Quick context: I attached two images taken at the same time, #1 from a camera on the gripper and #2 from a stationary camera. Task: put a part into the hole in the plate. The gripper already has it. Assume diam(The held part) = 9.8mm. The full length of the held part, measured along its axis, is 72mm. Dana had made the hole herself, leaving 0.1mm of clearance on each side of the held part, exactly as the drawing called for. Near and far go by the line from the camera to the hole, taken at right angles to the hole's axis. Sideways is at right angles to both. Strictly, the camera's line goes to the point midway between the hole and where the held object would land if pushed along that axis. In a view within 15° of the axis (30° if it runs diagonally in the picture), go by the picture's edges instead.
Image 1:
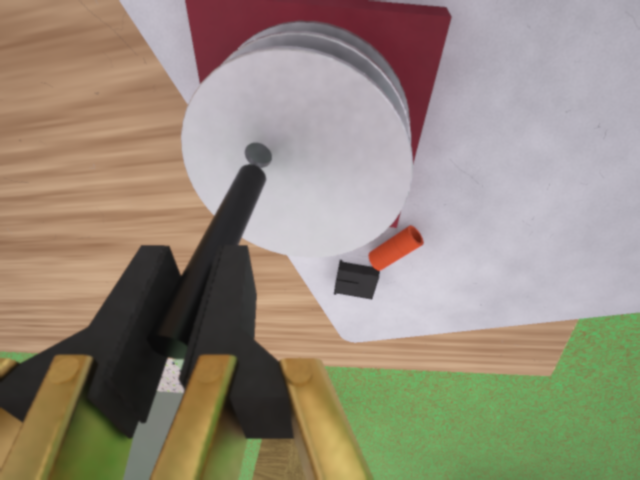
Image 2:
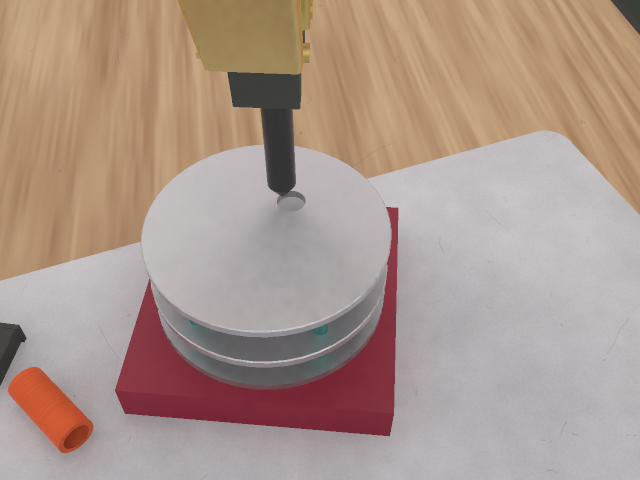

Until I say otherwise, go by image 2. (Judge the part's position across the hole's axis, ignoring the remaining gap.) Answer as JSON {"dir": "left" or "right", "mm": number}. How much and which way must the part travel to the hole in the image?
{"dir": "right", "mm": 2.9}

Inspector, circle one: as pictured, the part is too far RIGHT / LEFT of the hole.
Left
